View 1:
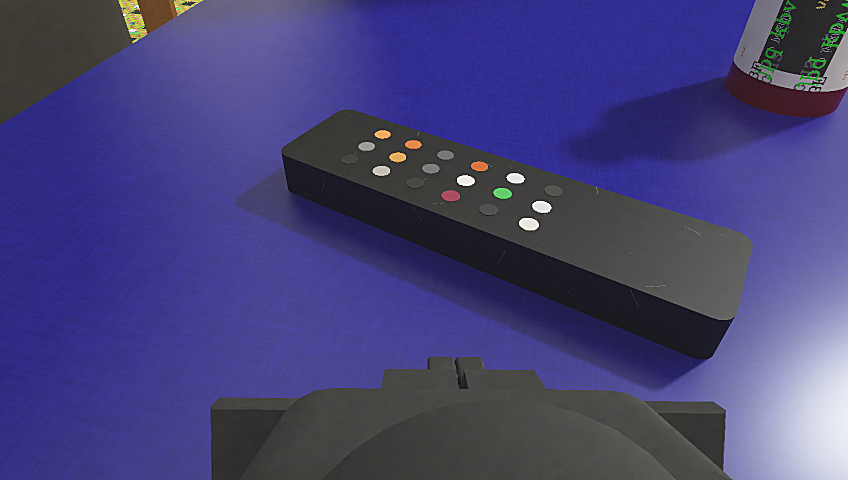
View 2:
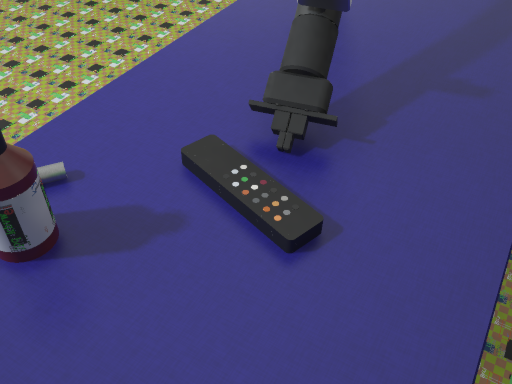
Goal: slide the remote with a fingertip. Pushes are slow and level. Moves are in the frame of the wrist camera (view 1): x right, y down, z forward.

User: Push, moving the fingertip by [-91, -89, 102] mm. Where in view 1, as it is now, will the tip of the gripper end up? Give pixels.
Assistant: [252, 142]

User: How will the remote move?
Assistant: It slides along with almost no turn.
